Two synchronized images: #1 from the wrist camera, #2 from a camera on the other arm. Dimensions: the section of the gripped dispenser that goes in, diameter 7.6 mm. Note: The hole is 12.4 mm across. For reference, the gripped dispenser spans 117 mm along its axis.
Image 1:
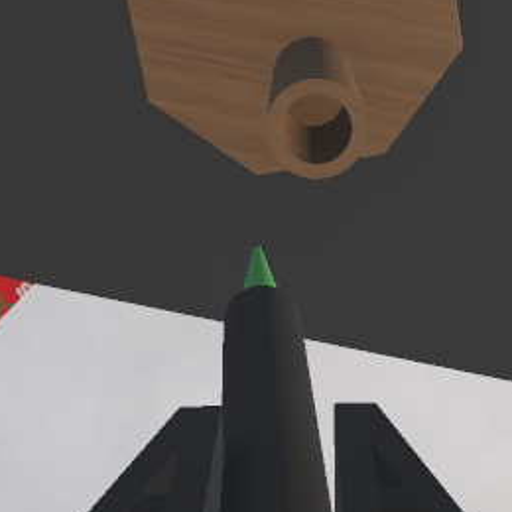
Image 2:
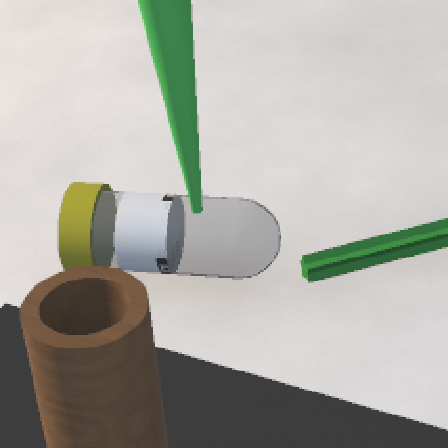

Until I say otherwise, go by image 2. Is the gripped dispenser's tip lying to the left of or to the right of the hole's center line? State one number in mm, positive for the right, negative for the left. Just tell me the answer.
17
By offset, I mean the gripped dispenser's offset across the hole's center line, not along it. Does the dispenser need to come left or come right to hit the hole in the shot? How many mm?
Left, 17 mm
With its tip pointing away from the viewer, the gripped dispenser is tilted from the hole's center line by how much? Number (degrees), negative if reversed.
-1
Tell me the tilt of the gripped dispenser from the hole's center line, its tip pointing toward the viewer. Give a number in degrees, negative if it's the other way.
1
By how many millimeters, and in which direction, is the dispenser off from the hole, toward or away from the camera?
16 mm away from the camera
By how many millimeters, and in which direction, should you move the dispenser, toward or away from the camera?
16 mm toward the camera
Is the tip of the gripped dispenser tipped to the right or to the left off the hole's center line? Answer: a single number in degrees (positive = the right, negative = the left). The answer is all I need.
3
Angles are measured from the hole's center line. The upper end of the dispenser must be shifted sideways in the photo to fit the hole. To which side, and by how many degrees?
Right, 3°
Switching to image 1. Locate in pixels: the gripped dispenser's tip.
[257, 250]
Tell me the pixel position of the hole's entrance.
[316, 129]
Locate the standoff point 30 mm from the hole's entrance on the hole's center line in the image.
[319, 166]
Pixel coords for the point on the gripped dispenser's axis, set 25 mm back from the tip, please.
[260, 294]
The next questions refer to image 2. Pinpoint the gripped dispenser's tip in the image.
[197, 210]
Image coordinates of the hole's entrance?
[84, 305]
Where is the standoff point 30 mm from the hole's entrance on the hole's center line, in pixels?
[51, 113]
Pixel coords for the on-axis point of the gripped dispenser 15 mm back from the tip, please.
[183, 120]
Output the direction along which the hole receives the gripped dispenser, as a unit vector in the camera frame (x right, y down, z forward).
[0.11, 0.77, 0.63]
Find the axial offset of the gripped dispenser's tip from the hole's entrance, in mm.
2
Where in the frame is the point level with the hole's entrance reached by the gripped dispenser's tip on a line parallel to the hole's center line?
[198, 221]
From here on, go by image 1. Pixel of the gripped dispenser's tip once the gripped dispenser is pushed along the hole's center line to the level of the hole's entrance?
[257, 247]
